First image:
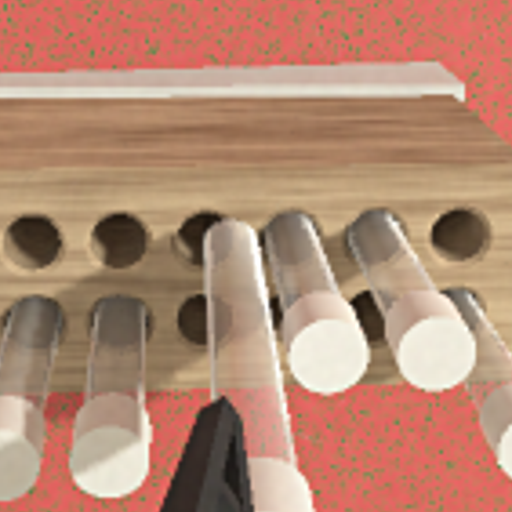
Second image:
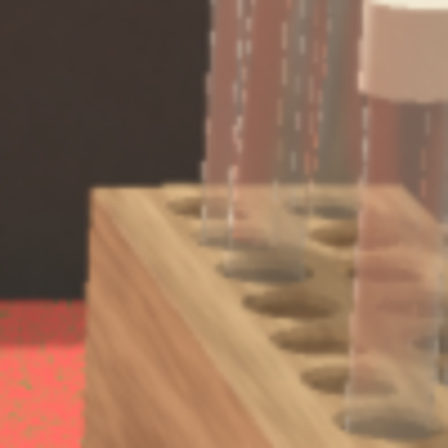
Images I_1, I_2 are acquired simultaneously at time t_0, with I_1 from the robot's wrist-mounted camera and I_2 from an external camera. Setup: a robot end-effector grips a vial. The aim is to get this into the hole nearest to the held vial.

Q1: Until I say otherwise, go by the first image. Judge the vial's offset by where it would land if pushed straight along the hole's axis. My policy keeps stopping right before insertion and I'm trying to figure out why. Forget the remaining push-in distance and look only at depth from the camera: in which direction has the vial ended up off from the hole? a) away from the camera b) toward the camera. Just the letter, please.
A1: b

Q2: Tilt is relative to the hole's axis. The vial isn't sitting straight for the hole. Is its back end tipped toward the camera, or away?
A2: Away

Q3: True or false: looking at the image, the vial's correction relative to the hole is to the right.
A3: False
